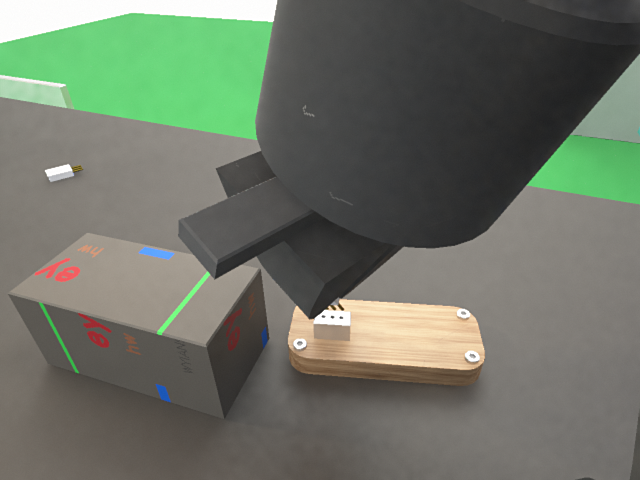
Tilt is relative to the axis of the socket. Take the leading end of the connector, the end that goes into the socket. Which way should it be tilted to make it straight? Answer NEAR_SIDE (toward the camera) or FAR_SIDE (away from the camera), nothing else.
NEAR_SIDE
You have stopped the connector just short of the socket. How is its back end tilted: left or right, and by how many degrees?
Left, 26°
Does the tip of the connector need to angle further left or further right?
Further left
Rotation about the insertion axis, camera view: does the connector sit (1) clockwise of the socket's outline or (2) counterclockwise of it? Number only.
1
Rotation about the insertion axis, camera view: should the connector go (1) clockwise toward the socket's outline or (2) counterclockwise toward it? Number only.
2
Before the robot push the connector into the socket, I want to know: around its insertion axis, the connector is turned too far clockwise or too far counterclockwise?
Too far clockwise
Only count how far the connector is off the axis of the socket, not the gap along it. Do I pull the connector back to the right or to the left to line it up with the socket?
left
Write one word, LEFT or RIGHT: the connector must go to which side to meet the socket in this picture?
LEFT
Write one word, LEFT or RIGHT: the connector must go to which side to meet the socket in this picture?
LEFT
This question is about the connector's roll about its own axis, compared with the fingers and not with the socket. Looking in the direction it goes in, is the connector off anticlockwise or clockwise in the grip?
anticlockwise
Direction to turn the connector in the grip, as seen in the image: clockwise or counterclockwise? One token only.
clockwise
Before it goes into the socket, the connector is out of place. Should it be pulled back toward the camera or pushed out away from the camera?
Pushed out
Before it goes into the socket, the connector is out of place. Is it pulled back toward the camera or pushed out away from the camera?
Pulled back
